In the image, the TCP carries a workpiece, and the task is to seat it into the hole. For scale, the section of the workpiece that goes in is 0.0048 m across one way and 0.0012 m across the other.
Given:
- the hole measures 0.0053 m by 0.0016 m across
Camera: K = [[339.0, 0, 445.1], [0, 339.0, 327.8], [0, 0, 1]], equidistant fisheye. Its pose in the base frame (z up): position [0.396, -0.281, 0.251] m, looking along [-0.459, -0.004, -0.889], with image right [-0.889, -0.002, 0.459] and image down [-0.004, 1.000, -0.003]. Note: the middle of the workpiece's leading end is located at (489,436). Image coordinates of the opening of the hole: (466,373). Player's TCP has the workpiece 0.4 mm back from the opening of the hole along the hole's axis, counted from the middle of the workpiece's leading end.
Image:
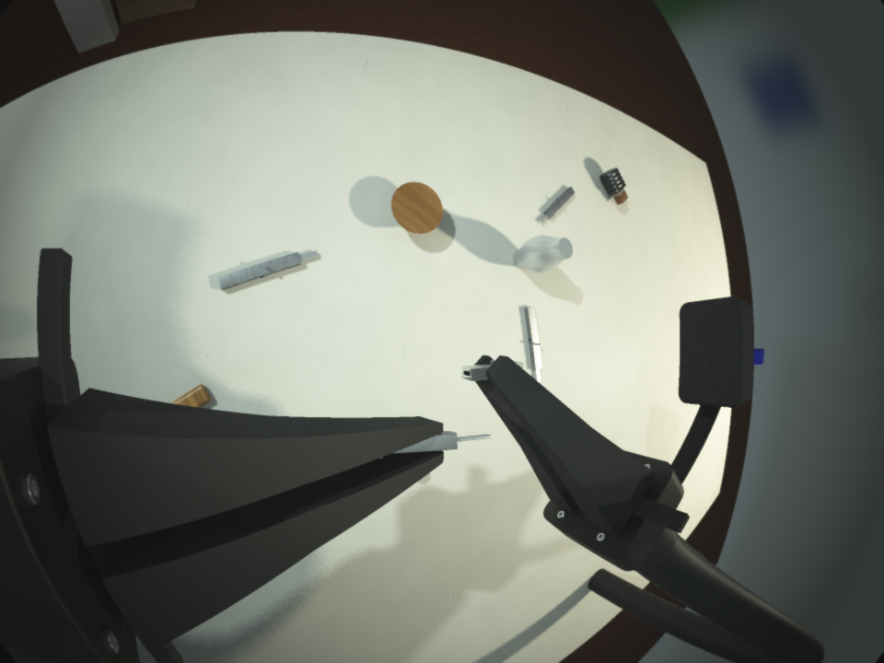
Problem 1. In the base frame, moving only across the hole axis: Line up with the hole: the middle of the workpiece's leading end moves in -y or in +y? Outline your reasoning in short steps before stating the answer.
Move down in the image ≈ -24.6 mm, along [0.01, 0.97, 0.25]
Move away from the camera ≈ 12.2 mm, along [-0.03, 0.25, -0.97]
y: -24.6 × 0.97 + 12.2 × 0.25 = -20.8 mm
=> -y
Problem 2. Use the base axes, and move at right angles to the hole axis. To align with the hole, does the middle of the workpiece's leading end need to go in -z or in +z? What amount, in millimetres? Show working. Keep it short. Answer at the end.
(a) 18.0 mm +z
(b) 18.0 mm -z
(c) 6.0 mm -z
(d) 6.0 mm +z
Move down in the image ≈ -24.6 mm, along [0.01, 0.97, 0.25]
Move away from the camera ≈ 12.2 mm, along [-0.03, 0.25, -0.97]
z: -24.6 × 0.25 + 12.2 × -0.97 = -18.0 mm
=> b
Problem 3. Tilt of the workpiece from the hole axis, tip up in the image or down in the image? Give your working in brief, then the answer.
Tip at (489,436)
20 mm back along its center line: (435,441)
If it were straight, that would be at (437,444)
The difference has a component of 2.7 px up in the image
At about 2.91 px/mm, that's 2.7 / 2.91 = 0.9 mm
Its back end leans asin(0.9 / 20) = 3° that way, so its tip points down in the image
=> Down
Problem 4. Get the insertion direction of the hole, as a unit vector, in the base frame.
[-1.00, 0.00, 0.03]
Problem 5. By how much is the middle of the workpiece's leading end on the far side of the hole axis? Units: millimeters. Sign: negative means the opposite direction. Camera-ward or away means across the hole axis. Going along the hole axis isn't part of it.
-12.2
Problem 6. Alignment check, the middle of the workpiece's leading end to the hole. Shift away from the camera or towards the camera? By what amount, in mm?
Away, 12.2 mm
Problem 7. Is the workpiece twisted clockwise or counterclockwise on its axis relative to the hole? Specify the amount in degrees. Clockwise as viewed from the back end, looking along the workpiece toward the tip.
Can't tell exactly from this view: somewhere between 8° clockwise and 28° counterclockwise. I'd look again from closer, or from another side.
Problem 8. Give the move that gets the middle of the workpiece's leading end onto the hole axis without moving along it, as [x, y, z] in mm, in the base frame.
[-0.6, -20.8, -17.9]
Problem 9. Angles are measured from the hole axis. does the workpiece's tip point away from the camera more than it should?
no
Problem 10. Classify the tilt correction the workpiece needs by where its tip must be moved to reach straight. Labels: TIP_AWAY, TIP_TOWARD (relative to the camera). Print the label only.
TIP_AWAY
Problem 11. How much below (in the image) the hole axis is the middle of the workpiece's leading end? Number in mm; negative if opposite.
24.6
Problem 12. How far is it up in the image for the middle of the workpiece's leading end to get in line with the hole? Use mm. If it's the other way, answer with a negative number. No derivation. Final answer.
24.6
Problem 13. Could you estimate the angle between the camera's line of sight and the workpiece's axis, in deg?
66°
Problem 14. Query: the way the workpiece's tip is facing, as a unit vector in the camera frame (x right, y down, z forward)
[0.95, 0.02, 0.30]
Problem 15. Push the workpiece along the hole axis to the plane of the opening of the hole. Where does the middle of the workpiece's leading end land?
(489,435)
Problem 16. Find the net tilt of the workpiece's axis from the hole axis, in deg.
8°
